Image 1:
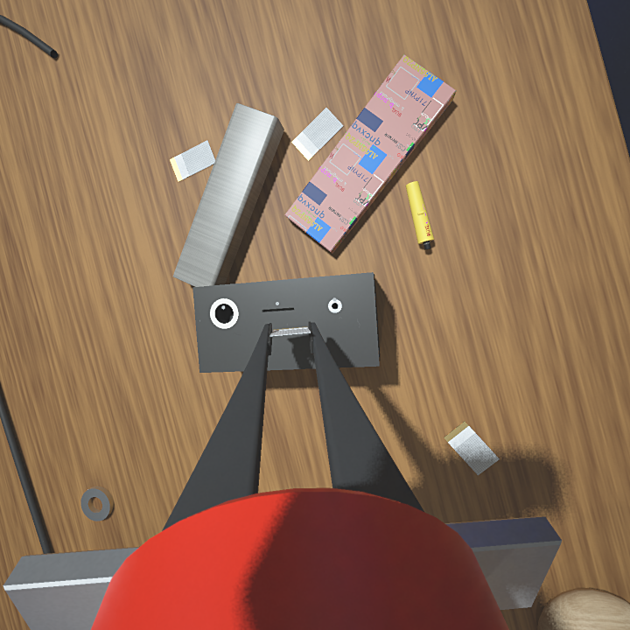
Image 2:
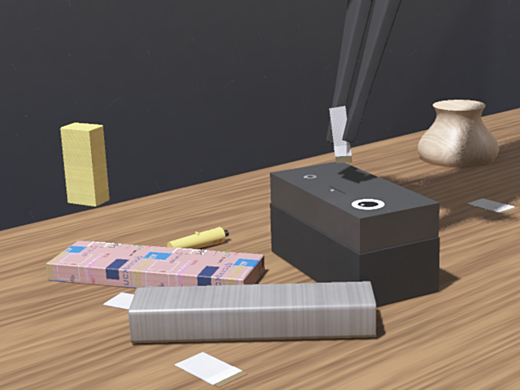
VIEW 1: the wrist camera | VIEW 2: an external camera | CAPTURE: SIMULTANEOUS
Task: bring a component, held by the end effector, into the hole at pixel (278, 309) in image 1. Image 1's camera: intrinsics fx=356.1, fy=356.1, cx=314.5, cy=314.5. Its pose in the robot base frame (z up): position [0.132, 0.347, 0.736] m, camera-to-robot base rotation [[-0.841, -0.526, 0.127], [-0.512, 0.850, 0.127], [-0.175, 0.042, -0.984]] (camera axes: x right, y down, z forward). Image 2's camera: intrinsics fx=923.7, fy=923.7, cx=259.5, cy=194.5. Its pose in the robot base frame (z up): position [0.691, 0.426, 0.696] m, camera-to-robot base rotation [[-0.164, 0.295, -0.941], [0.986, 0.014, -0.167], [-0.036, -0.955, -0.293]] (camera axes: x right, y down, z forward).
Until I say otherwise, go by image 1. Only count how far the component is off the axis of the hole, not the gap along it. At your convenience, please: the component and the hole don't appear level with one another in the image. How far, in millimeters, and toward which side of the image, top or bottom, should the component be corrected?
Toward the top, 9.5 mm
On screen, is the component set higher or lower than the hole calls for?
lower
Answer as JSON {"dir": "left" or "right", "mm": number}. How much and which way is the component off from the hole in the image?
{"dir": "right", "mm": 10.3}
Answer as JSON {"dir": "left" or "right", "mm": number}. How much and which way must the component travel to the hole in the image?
{"dir": "left", "mm": 10.3}
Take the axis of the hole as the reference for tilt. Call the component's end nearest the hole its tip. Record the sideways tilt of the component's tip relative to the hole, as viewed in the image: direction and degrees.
Left, 14°
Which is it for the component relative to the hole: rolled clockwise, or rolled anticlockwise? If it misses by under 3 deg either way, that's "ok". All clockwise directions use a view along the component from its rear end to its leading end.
ok
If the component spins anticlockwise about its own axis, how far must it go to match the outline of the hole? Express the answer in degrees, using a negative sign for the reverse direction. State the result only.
-1
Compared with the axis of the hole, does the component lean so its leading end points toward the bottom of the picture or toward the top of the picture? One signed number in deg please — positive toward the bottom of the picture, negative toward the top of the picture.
0
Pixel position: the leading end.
(290, 328)
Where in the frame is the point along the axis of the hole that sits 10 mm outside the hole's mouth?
(272, 310)
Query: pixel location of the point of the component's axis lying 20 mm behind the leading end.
(290, 331)
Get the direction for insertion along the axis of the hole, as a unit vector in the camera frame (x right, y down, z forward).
[0.17, -0.04, 0.98]
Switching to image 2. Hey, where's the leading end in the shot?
(344, 162)
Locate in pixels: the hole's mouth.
(337, 189)
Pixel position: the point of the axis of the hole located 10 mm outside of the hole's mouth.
(337, 173)
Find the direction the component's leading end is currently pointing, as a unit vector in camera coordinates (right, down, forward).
[0.13, 0.99, 0.07]
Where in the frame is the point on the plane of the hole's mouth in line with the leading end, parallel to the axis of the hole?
(344, 183)
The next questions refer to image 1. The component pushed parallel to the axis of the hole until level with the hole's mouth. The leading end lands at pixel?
(295, 326)
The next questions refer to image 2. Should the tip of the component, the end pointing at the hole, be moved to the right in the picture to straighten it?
No
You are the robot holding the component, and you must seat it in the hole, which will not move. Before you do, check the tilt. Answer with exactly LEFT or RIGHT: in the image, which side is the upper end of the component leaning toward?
LEFT
